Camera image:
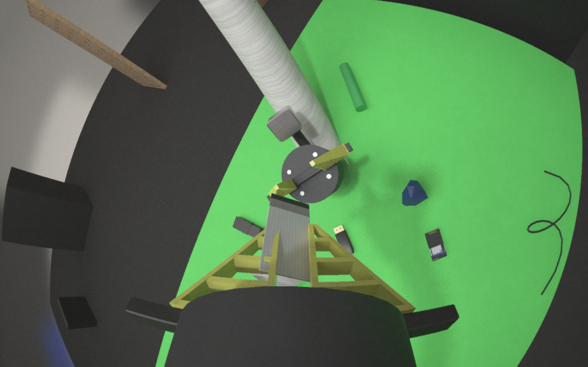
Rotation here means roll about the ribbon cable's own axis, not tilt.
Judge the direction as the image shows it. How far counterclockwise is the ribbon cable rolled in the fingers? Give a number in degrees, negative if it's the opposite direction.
-19
